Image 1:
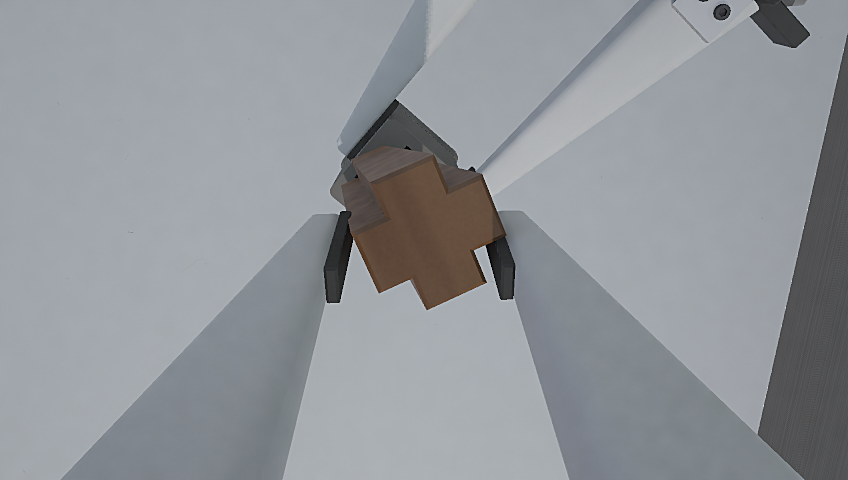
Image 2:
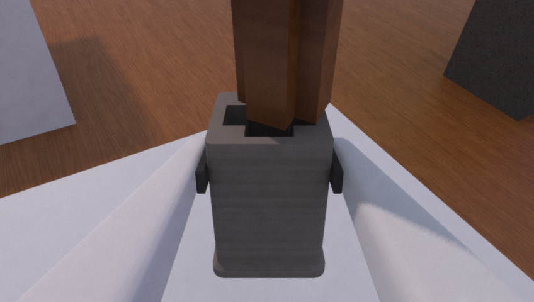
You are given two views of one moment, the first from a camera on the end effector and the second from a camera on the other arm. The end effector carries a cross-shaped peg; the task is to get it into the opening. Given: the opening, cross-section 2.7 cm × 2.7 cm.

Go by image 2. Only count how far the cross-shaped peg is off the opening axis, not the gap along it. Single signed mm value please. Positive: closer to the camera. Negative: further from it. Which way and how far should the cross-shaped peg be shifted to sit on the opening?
2.7
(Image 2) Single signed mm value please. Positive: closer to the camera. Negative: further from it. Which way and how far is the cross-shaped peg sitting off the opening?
-2.7
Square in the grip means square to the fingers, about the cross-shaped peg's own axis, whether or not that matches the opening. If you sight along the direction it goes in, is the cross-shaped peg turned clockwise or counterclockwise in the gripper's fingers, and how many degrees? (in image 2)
Counterclockwise, 22 degrees
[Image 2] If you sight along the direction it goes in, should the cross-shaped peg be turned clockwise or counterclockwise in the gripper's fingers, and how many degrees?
Clockwise, 22 degrees
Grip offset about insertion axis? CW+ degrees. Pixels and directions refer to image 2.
-22°
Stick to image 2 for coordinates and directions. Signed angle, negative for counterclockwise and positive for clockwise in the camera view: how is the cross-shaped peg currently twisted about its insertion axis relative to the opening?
27°
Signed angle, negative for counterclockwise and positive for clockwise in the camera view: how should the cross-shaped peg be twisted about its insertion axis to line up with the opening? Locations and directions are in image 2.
-27°
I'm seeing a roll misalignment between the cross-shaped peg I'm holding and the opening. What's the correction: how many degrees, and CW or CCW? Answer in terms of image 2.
27° CCW
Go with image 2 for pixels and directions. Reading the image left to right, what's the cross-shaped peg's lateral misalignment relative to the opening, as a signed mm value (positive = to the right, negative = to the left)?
+4.5 mm
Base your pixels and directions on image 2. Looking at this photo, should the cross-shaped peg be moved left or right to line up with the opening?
It should be moved left.
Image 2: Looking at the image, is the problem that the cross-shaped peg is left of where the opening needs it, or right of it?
It's right of it.
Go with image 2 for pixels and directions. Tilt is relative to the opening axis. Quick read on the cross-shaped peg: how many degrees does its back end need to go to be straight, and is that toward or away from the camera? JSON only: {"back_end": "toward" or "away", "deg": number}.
{"back_end": "away", "deg": 11}
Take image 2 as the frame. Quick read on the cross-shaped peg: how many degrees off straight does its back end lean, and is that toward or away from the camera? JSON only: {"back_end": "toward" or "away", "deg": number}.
{"back_end": "toward", "deg": 11}
